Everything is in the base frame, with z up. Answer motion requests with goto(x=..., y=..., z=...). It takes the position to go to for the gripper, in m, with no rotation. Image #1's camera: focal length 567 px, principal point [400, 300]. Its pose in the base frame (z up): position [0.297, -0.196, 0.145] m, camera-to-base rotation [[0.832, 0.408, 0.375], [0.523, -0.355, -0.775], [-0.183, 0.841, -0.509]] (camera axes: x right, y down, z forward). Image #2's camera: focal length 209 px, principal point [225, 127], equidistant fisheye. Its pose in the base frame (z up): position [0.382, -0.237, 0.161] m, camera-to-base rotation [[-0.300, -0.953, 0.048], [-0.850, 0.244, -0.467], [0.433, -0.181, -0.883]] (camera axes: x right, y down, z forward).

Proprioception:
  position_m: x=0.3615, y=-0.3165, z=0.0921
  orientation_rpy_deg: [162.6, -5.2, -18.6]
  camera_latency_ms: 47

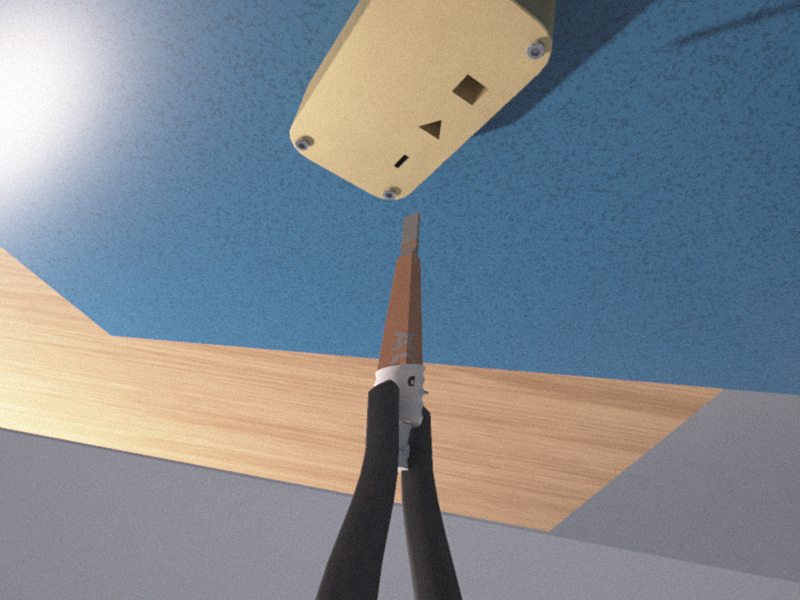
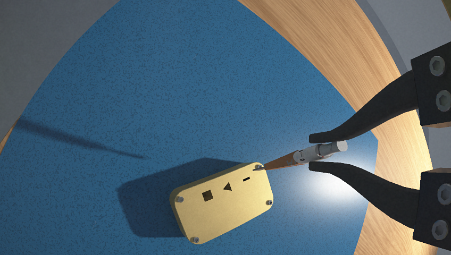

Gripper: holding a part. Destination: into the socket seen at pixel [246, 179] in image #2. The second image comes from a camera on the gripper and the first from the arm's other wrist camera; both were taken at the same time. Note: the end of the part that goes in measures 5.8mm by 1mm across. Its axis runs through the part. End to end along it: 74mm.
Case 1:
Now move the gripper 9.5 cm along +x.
goto(x=0.4565, y=-0.3165, z=0.0921)

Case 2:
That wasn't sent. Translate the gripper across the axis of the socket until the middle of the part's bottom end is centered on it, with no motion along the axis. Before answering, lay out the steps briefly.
Now at x=0.3615, y=-0.3165, z=0.0921
Move by x=-0.0075, y=-0.0002, z=0.0000
x: 0.3615 - 0.0075 = 0.3540
y: -0.3165 - 0.0002 = -0.3167
z: 0.0921 + 0.0000 = 0.0921
Final answer: goto(x=0.3540, y=-0.3167, z=0.0921)
